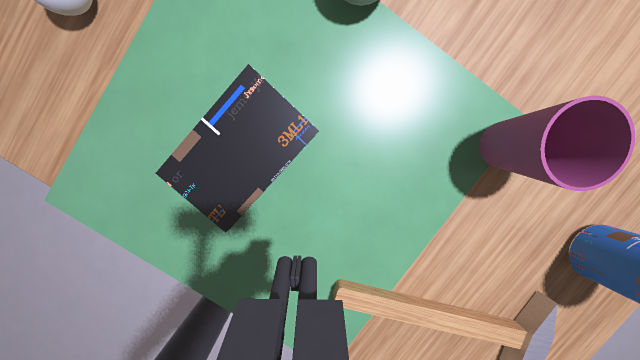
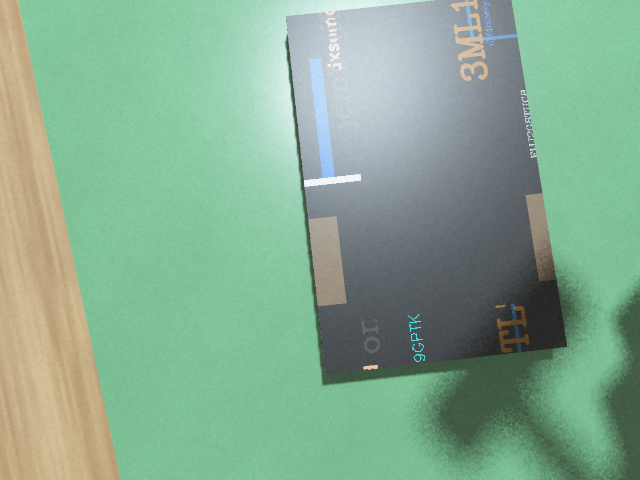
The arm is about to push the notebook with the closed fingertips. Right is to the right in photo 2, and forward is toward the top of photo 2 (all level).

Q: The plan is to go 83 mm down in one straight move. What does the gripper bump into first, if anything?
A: Nothing
